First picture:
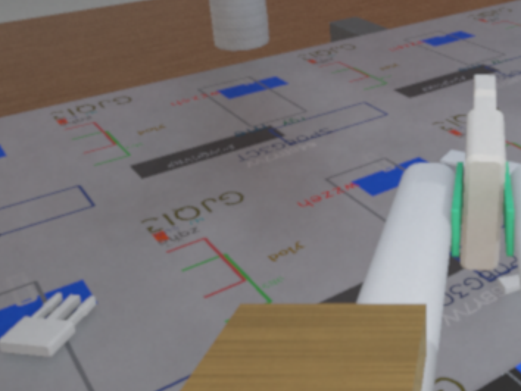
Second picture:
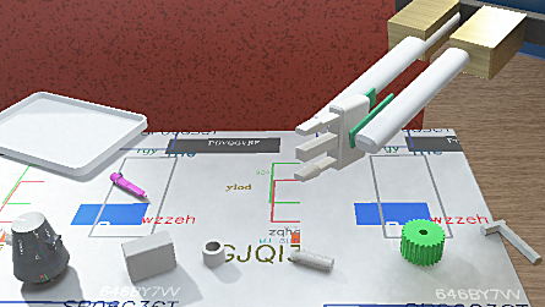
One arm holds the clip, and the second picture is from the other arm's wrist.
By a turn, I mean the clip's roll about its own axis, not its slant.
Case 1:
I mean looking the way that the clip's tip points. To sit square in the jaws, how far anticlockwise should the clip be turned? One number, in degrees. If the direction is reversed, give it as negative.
+3
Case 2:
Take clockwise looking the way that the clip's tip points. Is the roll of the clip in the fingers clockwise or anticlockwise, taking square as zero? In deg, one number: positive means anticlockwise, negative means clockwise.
-3
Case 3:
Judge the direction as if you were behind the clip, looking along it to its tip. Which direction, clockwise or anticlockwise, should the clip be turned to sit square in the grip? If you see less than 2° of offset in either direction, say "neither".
Anticlockwise
